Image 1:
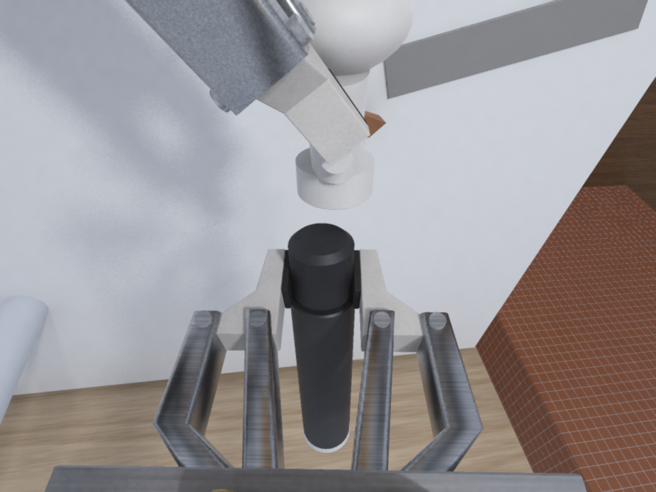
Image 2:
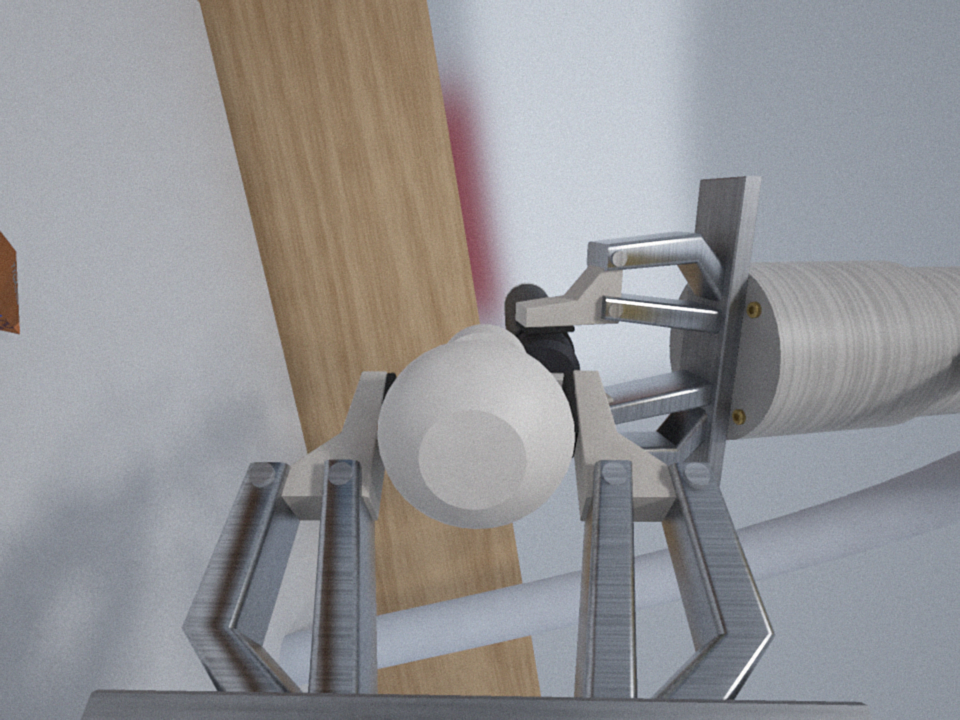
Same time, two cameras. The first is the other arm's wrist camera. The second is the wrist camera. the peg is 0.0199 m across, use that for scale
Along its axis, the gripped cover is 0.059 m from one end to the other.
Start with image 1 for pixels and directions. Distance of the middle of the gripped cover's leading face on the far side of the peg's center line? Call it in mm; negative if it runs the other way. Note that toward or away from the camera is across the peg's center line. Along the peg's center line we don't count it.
+17.4

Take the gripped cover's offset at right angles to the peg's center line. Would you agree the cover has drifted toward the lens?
No

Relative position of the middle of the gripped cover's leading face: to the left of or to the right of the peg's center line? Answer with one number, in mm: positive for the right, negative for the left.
+4.4
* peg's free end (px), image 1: (321, 238)
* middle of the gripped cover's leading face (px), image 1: (334, 190)
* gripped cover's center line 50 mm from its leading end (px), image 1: (335, 6)
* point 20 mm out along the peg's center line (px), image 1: (319, 177)
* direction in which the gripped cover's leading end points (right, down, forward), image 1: [0.01, 0.79, 0.61]
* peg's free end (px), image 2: (546, 375)
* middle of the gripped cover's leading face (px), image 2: (484, 367)
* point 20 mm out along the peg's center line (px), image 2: (553, 399)
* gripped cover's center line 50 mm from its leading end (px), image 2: (475, 441)
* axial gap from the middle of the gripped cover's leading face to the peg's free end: 6.1 mm
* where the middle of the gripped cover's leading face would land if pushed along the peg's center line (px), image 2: (484, 361)
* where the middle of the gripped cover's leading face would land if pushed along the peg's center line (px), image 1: (334, 206)

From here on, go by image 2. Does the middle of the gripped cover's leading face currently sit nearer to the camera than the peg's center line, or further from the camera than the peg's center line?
nearer
